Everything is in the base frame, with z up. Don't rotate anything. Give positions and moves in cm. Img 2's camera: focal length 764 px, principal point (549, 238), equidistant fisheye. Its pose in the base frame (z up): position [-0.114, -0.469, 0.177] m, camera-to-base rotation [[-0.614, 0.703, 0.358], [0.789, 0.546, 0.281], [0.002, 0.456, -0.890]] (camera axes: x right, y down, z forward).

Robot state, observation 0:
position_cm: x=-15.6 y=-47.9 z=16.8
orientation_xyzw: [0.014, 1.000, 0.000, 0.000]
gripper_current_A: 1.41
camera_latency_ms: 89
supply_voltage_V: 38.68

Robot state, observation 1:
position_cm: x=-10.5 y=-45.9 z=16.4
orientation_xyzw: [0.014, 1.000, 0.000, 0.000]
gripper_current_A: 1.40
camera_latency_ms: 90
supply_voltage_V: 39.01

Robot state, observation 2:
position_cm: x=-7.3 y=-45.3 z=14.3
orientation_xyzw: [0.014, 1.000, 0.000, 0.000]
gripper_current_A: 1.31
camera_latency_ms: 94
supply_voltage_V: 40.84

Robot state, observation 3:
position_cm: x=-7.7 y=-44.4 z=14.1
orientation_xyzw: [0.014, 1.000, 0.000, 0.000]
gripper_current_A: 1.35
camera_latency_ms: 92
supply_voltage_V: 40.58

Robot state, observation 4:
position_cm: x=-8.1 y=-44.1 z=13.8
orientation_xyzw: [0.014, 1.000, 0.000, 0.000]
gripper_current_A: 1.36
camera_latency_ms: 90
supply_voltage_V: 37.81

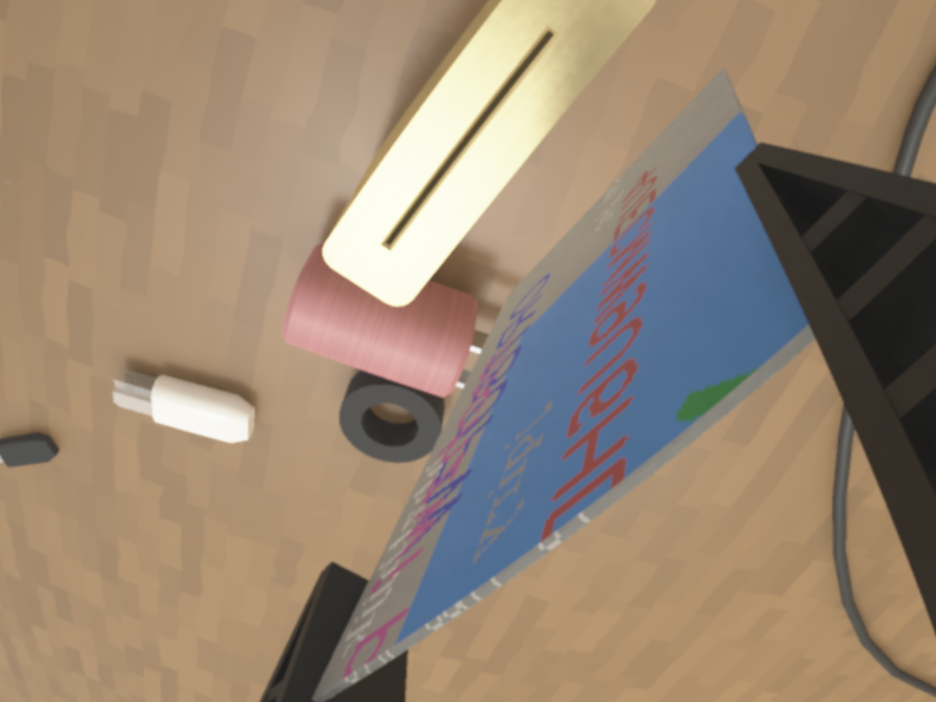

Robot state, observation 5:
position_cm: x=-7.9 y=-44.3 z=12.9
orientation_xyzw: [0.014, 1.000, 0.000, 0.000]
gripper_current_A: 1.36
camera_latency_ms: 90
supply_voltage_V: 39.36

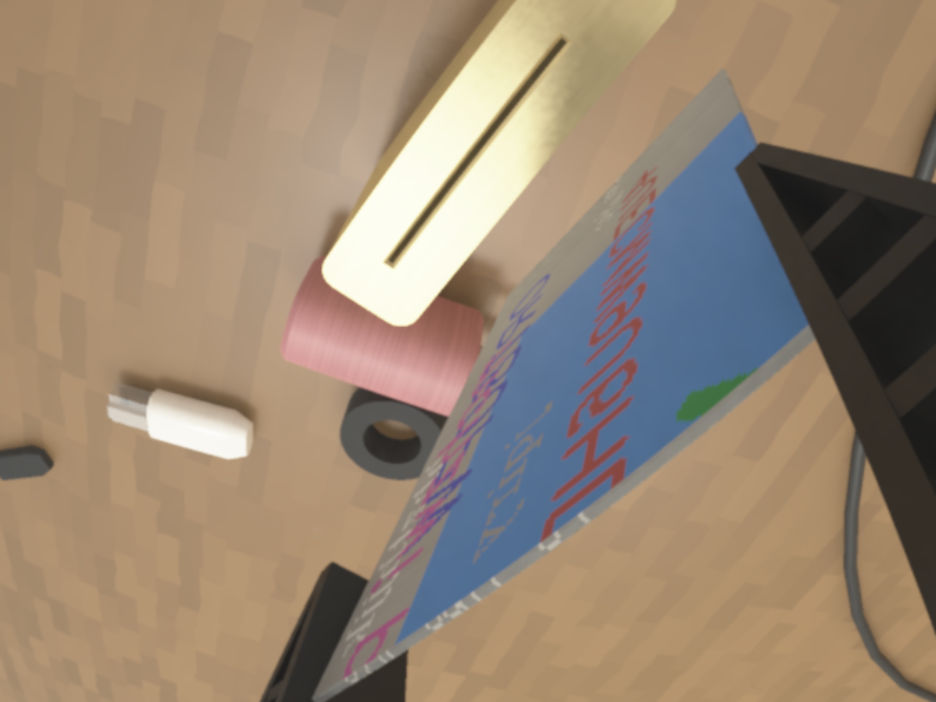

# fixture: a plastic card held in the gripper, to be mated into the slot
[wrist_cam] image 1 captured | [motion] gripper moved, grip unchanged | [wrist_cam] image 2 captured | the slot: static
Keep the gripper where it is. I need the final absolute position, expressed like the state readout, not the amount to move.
x=-7.9 y=-44.3 z=12.9

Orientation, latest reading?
[0.014, 1.000, 0.000, 0.000]
